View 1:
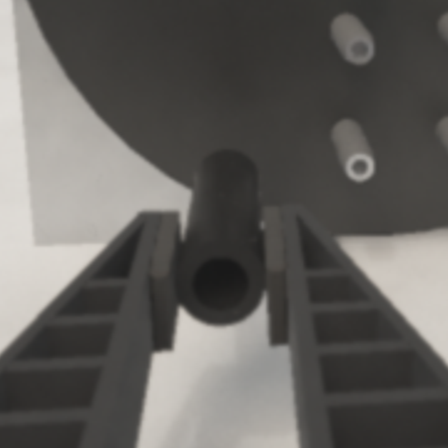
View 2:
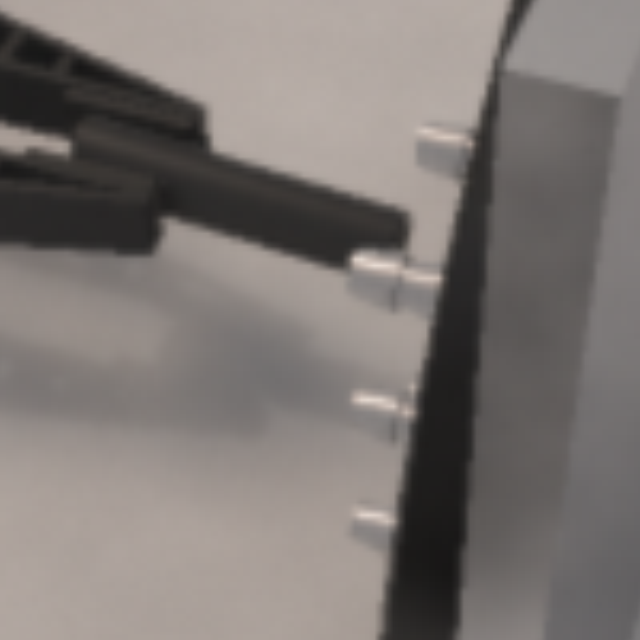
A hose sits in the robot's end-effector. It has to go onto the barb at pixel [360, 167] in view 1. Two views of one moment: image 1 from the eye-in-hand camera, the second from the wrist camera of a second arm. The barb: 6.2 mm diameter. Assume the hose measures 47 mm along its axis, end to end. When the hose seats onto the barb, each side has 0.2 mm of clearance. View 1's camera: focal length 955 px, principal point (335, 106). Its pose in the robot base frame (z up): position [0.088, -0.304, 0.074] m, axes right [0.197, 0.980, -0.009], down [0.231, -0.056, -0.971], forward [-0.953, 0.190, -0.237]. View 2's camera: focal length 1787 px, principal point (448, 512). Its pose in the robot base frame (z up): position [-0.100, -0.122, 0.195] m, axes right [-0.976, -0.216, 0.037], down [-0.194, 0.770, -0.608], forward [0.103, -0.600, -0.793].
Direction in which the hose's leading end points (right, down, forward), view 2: [0.94, 0.31, -0.12]
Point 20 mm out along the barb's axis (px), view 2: (267, 356)
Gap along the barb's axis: 9.9 mm
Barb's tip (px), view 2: (413, 397)
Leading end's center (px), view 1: (227, 180)
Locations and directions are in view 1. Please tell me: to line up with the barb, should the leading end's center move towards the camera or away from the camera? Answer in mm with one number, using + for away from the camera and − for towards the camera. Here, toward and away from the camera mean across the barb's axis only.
5.1
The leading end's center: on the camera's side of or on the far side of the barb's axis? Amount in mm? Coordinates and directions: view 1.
5.1 mm to the camera's side
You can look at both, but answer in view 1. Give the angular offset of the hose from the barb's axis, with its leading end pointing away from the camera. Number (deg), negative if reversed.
3
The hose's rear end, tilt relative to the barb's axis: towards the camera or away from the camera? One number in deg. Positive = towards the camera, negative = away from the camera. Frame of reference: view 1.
3
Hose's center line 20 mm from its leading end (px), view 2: (262, 207)
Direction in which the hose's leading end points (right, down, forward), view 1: [-0.09, -0.18, 0.98]
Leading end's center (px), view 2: (400, 249)
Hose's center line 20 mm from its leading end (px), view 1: (225, 216)
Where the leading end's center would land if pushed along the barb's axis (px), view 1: (228, 162)
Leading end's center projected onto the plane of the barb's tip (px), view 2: (470, 267)
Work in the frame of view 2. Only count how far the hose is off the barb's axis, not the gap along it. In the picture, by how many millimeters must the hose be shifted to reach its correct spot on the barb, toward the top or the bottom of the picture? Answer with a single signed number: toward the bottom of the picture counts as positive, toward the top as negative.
+18.2 mm
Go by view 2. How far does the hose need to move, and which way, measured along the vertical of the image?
18.2 mm toward the bottom
